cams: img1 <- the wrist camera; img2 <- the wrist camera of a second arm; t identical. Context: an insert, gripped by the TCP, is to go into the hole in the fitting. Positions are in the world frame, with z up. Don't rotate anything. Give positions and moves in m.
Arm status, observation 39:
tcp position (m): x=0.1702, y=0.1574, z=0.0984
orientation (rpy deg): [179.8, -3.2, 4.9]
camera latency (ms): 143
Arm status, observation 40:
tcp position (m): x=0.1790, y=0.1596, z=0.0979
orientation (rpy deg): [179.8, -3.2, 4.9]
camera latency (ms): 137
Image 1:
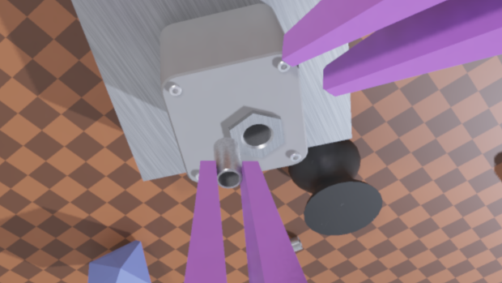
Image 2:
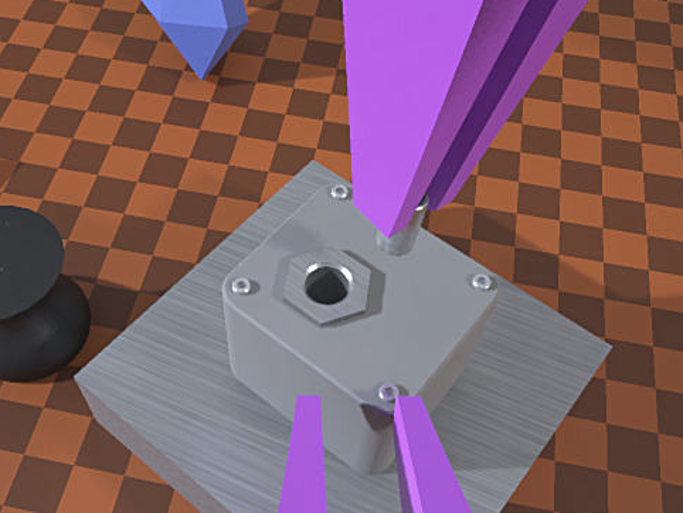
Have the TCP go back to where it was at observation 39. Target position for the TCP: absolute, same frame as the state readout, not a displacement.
x=0.1702, y=0.1574, z=0.0984
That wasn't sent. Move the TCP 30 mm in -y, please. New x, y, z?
x=0.1790, y=0.1296, z=0.0979
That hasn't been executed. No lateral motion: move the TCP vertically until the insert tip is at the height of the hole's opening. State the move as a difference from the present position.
x=0.0000, y=0.0000, z=-0.0127
